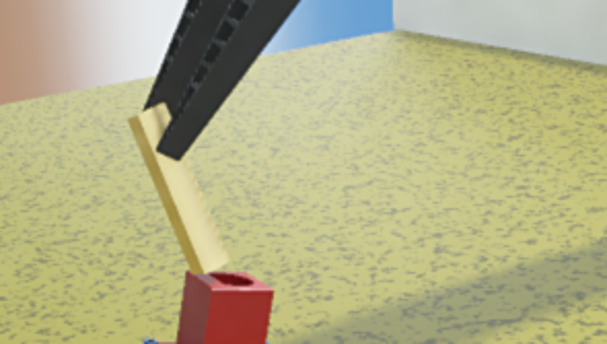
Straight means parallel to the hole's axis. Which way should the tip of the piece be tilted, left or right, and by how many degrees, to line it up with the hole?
Left, 31 degrees
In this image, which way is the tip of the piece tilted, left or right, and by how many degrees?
Right, 31 degrees
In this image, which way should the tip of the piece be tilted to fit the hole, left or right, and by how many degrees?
Left, 31 degrees
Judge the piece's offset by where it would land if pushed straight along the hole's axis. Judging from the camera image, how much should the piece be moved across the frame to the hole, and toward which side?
8.3 mm toward the right
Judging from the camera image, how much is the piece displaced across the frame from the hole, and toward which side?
8.3 mm toward the left
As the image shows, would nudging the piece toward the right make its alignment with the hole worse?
No
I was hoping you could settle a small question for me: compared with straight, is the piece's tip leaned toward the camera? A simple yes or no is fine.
Yes
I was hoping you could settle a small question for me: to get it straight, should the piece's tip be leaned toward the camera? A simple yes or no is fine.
No
